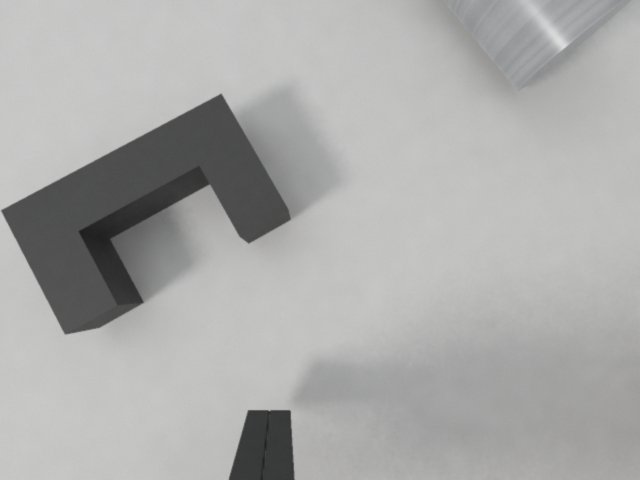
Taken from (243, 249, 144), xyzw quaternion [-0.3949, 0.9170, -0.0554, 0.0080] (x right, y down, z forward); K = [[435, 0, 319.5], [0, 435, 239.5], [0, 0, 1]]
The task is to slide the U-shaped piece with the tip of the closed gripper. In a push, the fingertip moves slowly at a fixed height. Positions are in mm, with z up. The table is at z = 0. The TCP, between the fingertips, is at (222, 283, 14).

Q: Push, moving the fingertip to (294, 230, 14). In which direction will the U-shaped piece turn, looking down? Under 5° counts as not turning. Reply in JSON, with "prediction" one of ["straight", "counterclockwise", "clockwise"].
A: {"prediction": "counterclockwise"}

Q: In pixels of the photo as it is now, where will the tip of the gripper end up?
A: (237, 124)

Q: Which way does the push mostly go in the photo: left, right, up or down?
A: up
